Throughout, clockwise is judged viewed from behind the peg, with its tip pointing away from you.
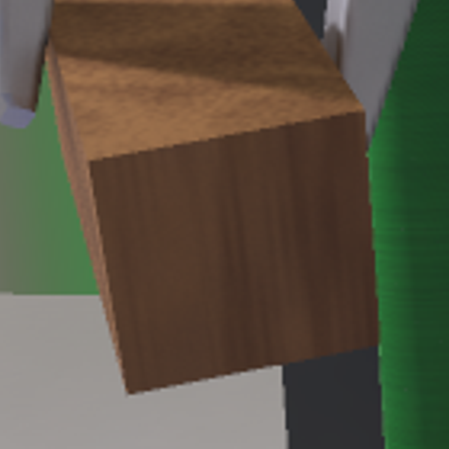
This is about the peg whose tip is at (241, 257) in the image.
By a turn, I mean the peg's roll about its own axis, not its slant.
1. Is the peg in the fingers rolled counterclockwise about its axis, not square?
No
